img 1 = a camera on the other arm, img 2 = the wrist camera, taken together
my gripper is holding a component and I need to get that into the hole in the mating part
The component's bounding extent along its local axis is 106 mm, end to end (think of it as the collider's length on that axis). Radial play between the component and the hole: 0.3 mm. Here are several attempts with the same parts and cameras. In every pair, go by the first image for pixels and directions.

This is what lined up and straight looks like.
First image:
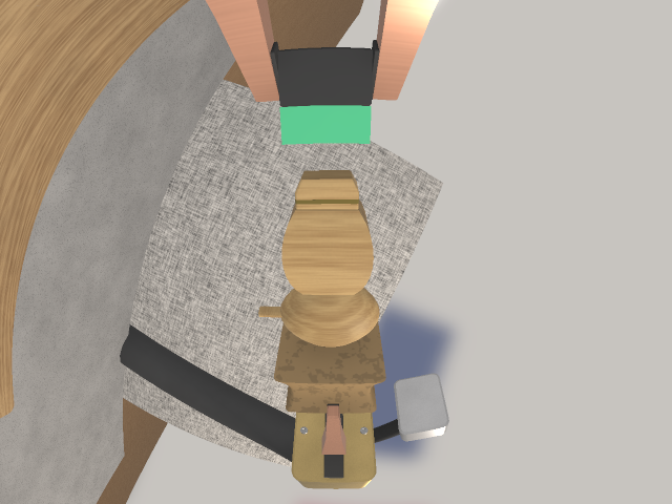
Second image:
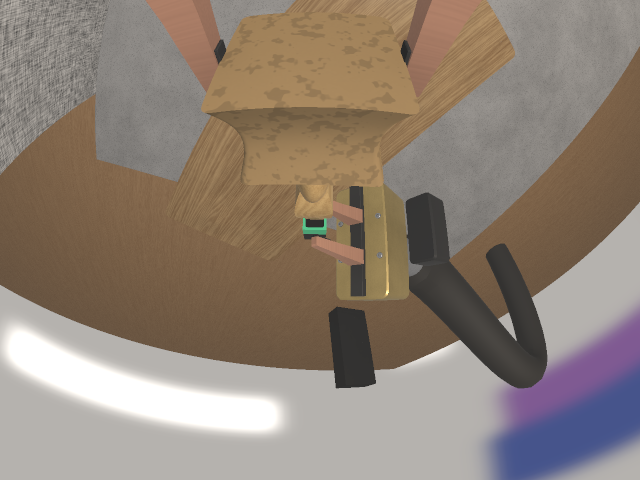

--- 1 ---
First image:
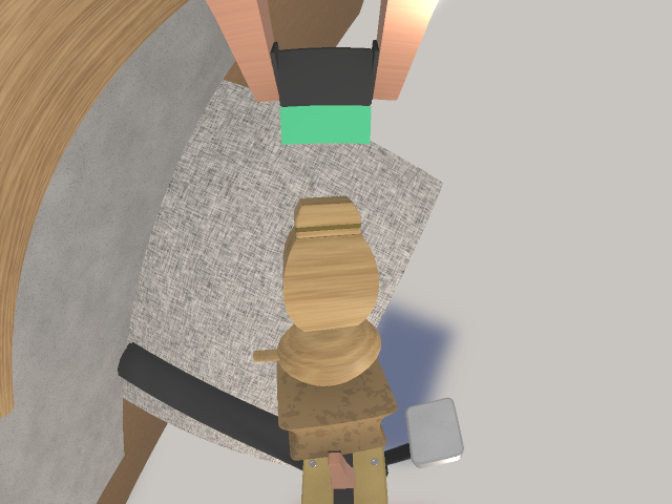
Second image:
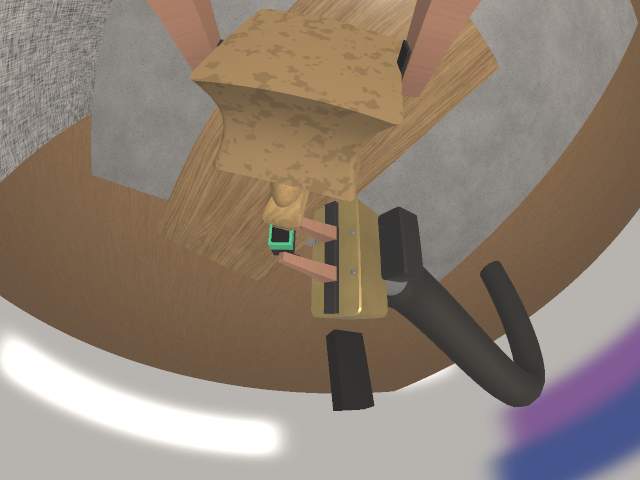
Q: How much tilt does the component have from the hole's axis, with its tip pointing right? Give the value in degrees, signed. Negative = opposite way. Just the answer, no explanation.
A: 0
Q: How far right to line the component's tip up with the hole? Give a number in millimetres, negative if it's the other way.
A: 0.6
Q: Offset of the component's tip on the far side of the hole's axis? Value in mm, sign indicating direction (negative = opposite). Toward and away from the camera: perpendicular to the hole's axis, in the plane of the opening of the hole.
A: -5.1
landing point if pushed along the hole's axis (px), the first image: [324, 141]

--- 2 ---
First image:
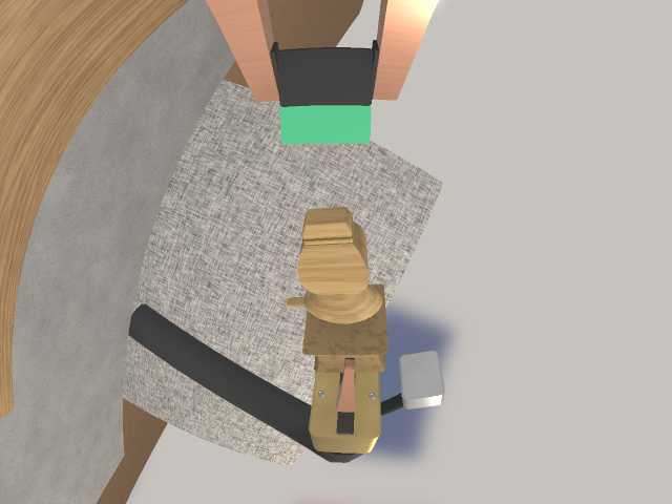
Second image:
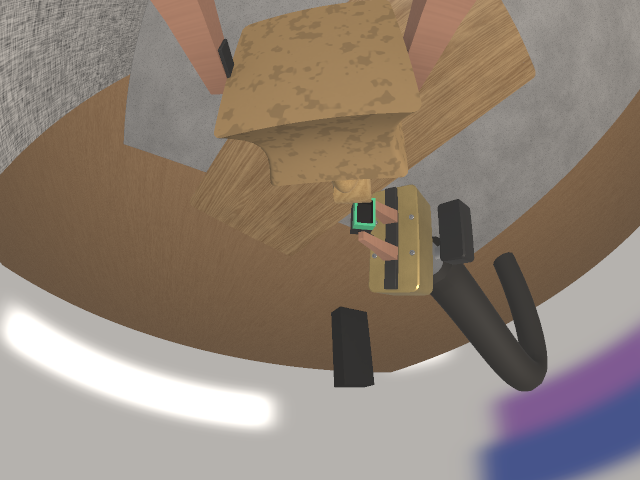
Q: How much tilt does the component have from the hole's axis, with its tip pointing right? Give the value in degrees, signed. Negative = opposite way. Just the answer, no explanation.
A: -7
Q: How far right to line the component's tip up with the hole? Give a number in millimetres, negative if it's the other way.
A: 0.6
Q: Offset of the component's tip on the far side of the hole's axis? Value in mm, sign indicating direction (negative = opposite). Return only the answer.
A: 10.5
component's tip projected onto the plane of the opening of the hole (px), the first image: [324, 133]

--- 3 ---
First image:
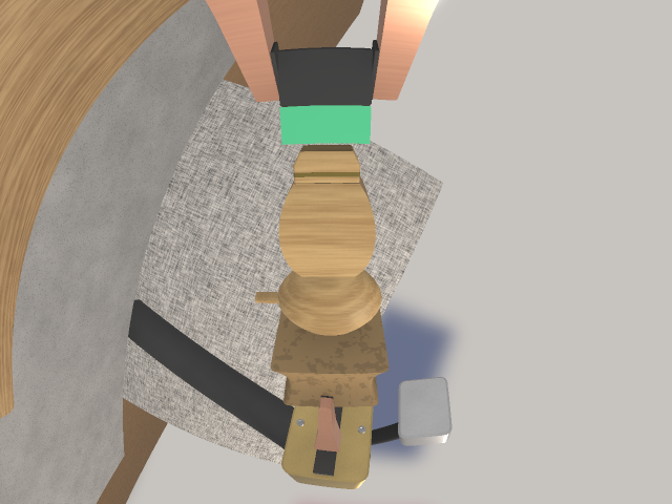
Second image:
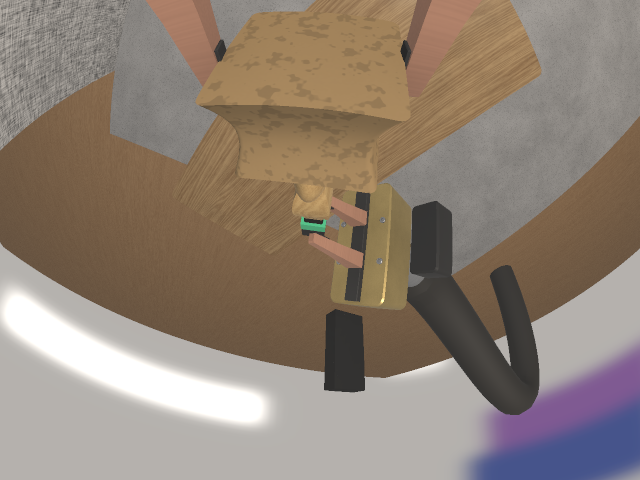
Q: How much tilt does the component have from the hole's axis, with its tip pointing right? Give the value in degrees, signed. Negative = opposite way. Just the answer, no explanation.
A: 0
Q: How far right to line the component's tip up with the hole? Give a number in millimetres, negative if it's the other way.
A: 0.0
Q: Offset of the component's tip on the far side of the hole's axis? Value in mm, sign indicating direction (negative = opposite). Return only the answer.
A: 0.1
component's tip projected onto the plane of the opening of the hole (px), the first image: [326, 138]
